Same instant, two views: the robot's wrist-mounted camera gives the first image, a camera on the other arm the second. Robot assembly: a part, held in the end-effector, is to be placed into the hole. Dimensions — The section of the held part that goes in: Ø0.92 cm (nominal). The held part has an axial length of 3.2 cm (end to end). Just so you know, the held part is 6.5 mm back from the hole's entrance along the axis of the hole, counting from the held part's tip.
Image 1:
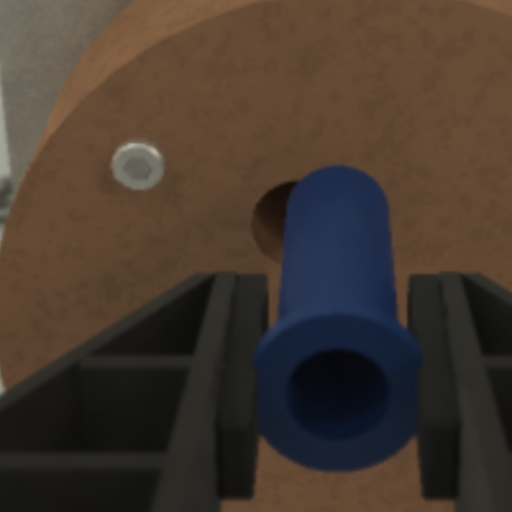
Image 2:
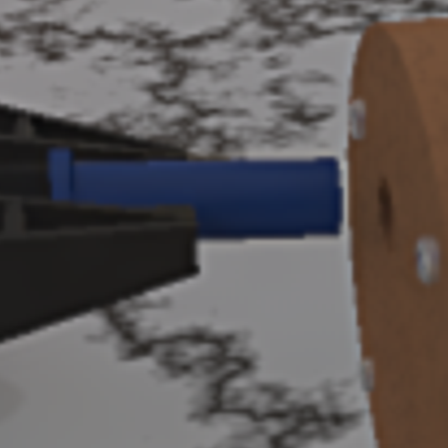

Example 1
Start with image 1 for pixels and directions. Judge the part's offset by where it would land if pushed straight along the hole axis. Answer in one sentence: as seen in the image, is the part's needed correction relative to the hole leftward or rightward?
Its needed correction is leftward.
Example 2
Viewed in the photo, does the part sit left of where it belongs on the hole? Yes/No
No
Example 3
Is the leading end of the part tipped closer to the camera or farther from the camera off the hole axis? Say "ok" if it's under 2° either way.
farther
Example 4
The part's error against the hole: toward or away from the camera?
Toward
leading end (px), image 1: (337, 213)
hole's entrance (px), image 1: (301, 225)
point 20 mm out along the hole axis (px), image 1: (299, 336)
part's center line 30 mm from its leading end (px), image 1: (337, 378)
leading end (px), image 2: (337, 197)
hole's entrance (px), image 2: (386, 214)
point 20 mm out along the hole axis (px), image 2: (224, 232)
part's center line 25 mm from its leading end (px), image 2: (121, 204)
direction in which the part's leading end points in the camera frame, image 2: [0.98, -0.07, 0.17]
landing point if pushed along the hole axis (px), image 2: (391, 191)
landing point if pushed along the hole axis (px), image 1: (336, 181)
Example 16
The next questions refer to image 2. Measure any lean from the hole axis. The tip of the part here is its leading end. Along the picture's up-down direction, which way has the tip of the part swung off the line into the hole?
Downward
